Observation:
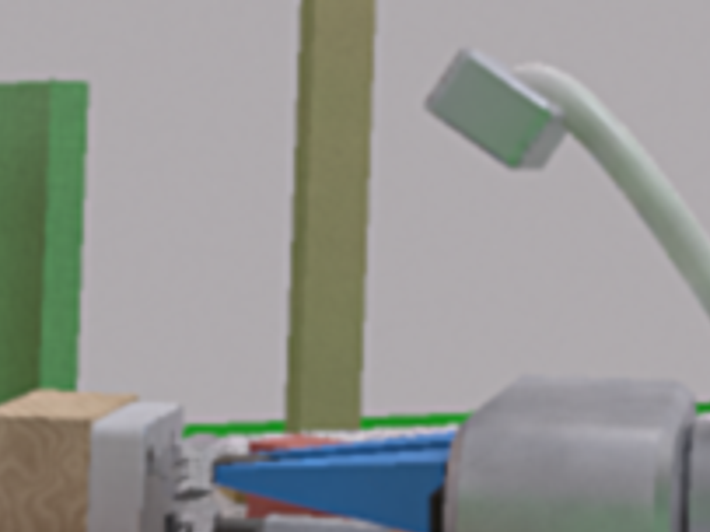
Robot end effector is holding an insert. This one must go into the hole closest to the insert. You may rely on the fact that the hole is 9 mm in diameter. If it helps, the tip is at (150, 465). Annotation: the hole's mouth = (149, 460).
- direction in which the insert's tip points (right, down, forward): [-0.99, -0.02, 0.13]
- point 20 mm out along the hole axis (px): (210, 462)
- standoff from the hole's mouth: 0 mm
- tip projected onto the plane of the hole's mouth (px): (149, 465)
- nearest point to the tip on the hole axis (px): (150, 460)
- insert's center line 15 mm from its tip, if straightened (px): (196, 466)
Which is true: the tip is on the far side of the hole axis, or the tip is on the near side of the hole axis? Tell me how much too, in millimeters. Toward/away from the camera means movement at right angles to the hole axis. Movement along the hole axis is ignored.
Hard to tell from this view: somewhere between 15 mm to the near side and 7 mm to the far side. I'd look again from closer, or from another side.
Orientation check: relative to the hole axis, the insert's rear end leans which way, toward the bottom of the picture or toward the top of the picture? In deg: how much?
0°
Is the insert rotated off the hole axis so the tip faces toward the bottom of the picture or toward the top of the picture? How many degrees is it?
0°
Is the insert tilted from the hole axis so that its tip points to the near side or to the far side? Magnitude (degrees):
Hard to tell from this view: probably between 15° to the near side and 16° to the far side. I'd look again from closer, or from another side.
